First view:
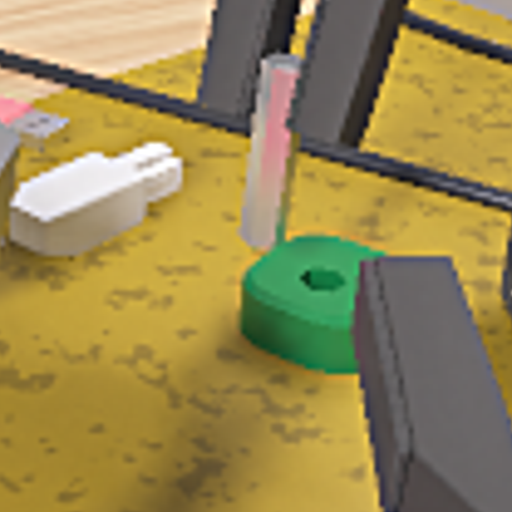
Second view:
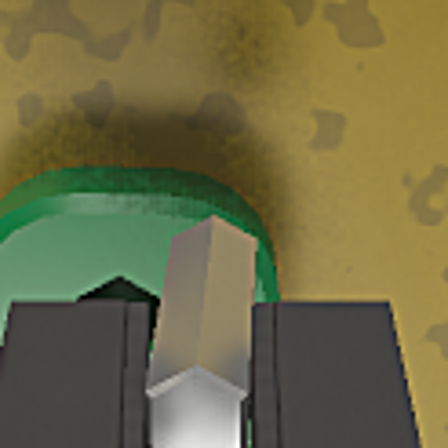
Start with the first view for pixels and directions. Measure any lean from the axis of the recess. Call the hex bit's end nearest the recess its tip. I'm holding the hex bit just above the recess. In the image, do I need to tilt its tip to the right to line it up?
Yes

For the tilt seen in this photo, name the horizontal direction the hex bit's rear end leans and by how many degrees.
Right, 3°

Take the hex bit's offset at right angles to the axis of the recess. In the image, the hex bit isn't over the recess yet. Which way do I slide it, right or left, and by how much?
Right, 12 mm

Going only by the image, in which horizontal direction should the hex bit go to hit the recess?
Rightward

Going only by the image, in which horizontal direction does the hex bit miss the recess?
Leftward

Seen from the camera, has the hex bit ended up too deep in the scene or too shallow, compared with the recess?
Too shallow
